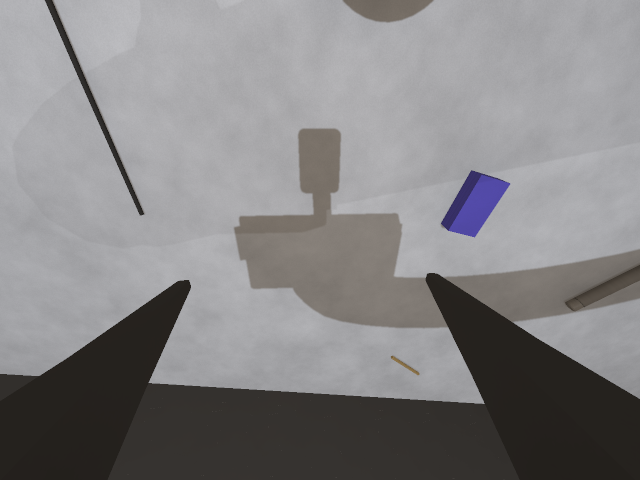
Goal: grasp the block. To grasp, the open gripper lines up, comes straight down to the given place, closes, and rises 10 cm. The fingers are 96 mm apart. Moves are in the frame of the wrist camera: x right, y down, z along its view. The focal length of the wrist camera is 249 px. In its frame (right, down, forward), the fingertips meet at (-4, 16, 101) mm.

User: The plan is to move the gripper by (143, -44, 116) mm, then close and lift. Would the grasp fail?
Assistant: Yes.

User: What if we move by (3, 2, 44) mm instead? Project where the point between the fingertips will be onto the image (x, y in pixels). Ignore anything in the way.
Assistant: (318, 270)

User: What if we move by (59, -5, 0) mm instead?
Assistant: (455, 266)

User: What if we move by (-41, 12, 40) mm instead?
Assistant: (241, 289)

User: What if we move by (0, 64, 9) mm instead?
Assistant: (311, 421)
